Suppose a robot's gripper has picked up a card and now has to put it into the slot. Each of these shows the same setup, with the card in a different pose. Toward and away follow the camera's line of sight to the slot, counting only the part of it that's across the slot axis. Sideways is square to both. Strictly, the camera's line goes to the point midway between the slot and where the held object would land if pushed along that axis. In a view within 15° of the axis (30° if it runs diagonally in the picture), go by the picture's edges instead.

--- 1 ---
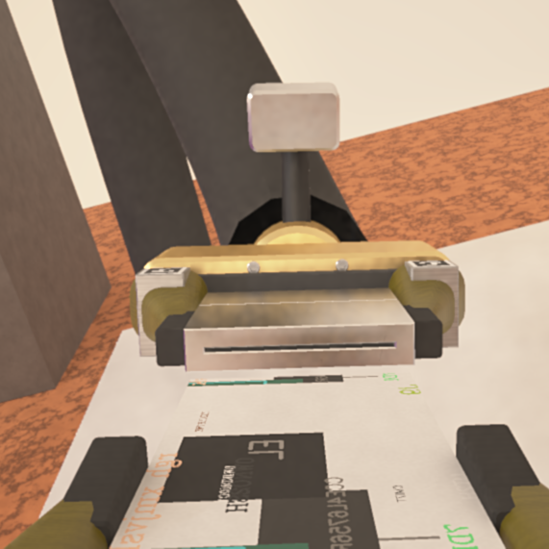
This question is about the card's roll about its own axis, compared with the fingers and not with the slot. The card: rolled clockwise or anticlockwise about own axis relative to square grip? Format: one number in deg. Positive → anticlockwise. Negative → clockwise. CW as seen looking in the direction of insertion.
0
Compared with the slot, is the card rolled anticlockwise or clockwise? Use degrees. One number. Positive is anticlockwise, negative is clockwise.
0
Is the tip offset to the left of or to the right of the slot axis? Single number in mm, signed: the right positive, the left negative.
0.0
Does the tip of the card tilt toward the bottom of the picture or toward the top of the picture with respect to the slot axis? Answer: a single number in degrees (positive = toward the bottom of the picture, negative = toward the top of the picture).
0
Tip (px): (300, 377)
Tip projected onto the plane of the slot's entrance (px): (300, 347)
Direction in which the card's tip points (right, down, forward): [-0.03, -0.13, 0.99]

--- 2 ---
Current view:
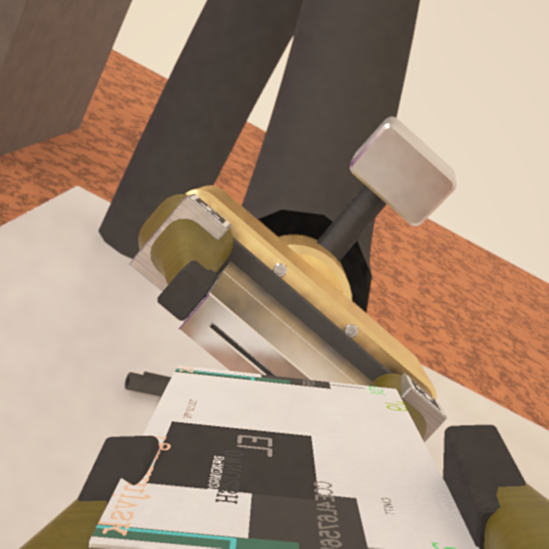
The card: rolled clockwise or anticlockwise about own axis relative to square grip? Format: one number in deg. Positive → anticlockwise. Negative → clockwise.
-9
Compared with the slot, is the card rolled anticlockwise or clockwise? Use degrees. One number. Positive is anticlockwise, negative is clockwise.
34
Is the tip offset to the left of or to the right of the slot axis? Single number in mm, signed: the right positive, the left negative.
-0.8
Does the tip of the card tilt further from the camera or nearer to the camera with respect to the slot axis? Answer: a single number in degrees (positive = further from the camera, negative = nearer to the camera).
1
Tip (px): (287, 378)
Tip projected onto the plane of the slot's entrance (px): (288, 367)
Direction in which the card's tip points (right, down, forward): [-0.05, -0.12, 0.99]

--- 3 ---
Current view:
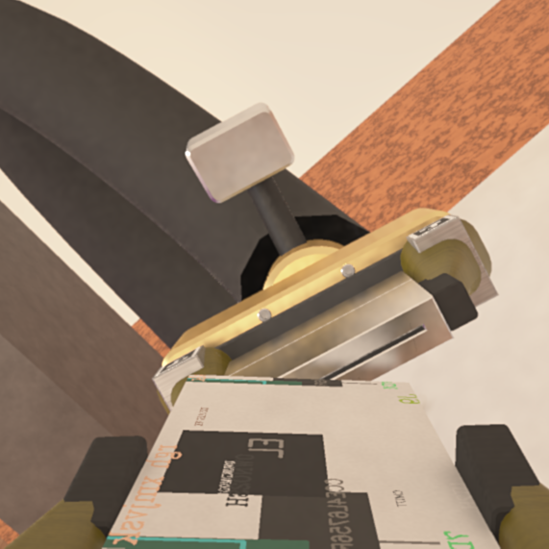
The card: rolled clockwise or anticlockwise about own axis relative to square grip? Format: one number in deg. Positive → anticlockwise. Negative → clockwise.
-4
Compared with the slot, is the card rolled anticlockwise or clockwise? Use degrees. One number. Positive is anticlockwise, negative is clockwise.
-31
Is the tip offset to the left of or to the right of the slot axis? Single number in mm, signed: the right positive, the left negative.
-8.2
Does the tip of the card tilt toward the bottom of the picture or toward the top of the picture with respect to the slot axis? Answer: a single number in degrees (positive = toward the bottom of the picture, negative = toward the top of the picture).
-1
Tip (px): (299, 380)
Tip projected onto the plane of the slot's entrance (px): (299, 370)
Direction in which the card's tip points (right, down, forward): [-0.03, -0.11, 0.99]

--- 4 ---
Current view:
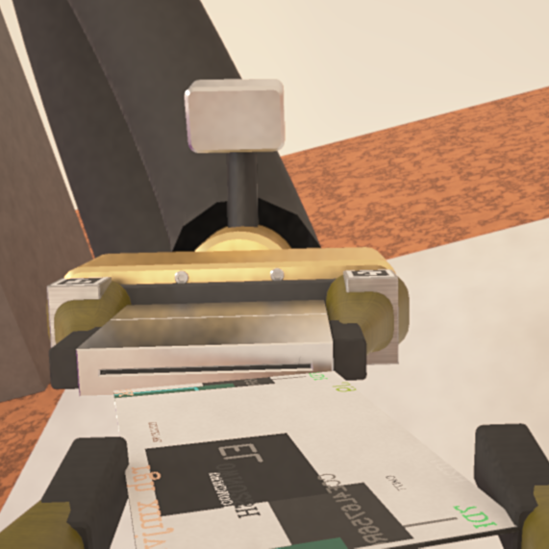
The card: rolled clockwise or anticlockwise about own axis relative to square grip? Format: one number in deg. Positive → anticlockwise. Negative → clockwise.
-1
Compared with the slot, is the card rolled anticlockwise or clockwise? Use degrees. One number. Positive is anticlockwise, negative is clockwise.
-1
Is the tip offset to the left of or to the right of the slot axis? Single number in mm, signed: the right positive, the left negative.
6.4
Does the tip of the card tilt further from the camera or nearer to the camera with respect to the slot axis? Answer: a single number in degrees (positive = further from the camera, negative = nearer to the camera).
6
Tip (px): (228, 382)
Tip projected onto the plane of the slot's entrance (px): (232, 368)
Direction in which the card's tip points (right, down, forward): [-0.30, -0.12, 0.95]

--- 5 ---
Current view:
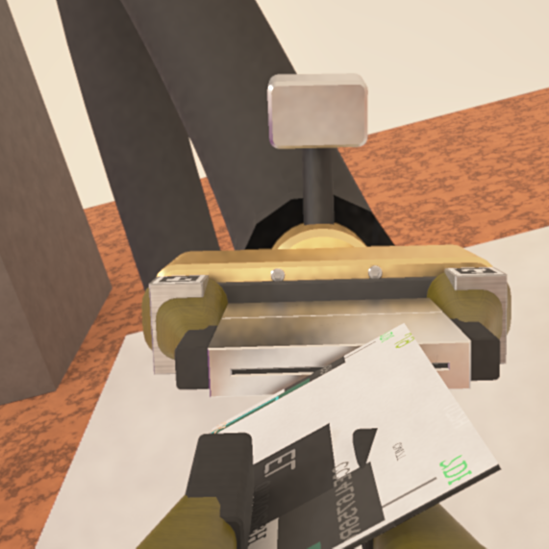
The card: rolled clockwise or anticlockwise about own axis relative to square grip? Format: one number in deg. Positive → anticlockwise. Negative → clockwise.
28
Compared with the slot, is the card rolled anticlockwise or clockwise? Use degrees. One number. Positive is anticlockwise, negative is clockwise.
28
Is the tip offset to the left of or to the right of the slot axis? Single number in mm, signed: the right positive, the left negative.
-8.1
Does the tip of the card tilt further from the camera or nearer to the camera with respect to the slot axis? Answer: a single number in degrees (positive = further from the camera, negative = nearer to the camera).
0
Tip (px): (308, 377)
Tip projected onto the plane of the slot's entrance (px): (308, 373)
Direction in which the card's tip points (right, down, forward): [-0.03, -0.13, 0.99]

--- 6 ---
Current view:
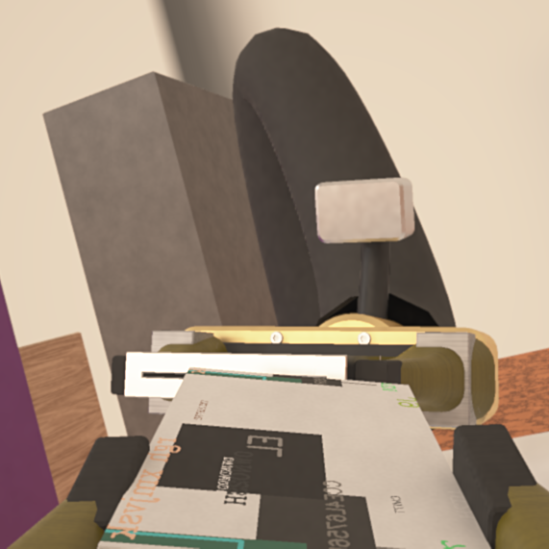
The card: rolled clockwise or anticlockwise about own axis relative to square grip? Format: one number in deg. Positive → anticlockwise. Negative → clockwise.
-7
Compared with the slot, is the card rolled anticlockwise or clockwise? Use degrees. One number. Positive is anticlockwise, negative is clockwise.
-7
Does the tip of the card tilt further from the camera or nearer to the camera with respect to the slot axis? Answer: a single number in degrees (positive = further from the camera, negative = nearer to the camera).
20
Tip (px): (299, 377)
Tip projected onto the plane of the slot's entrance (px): (314, 376)
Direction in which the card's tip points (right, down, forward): [-0.03, -0.13, 0.99]
